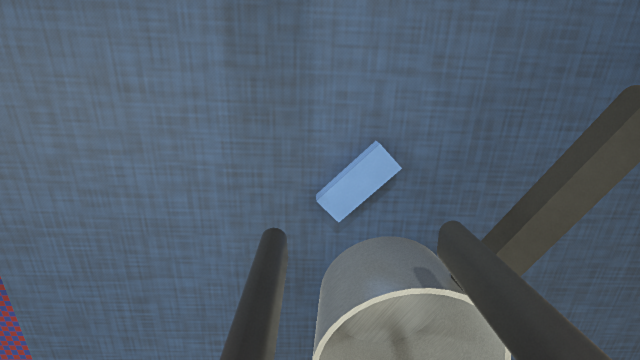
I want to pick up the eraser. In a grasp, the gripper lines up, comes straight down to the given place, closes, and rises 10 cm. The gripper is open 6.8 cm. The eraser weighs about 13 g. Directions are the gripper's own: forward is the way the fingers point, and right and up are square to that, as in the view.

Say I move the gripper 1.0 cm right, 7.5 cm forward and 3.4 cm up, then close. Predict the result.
It slips out as the fingers close.

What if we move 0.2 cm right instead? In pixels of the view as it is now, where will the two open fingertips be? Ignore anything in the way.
(292, 247) and (442, 241)

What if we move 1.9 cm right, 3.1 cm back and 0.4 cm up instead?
(334, 284) and (532, 275)

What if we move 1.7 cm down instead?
(289, 278) and (434, 272)

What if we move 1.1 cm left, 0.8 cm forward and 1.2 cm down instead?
(269, 260) and (406, 254)
